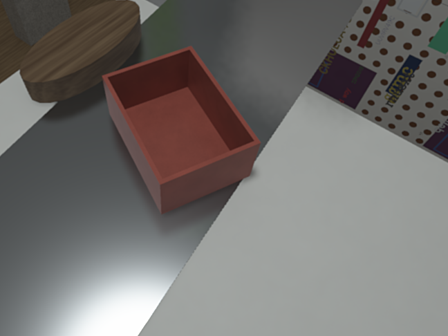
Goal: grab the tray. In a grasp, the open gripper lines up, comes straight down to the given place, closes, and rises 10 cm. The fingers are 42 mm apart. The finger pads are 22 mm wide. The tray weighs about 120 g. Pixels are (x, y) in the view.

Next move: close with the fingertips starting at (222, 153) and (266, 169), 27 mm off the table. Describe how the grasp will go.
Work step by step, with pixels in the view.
Way in: clear.
The fingers overlap it by 30 mm from their tips.
Width at the pads: 13 mm
Once gripped, the pads press on it about 15° from head-on.
Weight: about 120 g
Center of mass: (176, 130), 73 mm horizontally from the middle of where it's gripped
The pads can hold that.
Answer: It's held firmly, and lifts cleanly.
